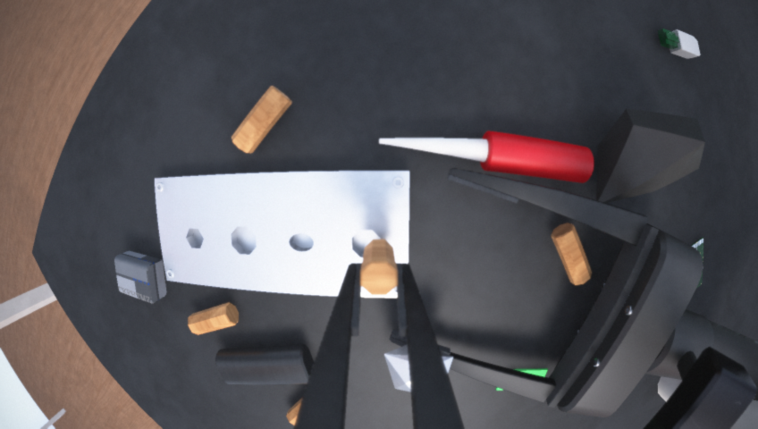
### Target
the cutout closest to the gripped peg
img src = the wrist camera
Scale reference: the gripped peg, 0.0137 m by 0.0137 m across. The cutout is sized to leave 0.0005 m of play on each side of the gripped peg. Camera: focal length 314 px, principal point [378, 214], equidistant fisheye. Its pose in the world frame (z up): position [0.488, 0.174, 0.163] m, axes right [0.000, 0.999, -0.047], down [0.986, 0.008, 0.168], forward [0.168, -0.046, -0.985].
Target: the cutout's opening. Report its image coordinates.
[366, 244]

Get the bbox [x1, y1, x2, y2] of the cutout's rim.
[351, 229, 380, 257]

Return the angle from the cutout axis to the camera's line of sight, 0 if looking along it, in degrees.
16°

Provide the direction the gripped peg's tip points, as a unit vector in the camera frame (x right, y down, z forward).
[0.00, -0.16, 0.99]

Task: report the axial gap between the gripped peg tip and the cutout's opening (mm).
10 mm

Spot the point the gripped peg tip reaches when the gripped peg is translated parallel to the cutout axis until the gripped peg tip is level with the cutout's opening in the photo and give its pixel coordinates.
[379, 246]

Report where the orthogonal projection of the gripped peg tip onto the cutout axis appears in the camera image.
[364, 249]

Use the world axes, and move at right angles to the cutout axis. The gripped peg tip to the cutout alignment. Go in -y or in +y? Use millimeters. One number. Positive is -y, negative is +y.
7

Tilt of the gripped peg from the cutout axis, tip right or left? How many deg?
Left, 2°

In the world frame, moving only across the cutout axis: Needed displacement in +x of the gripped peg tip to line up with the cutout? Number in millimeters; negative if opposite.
-1

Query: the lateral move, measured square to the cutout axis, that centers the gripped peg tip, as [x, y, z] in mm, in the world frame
[-1.4, -7.0, 0.0]

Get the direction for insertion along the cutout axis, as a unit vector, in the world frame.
[0.00, 0.00, -1.00]

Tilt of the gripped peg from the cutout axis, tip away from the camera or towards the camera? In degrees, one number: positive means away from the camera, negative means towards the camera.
1
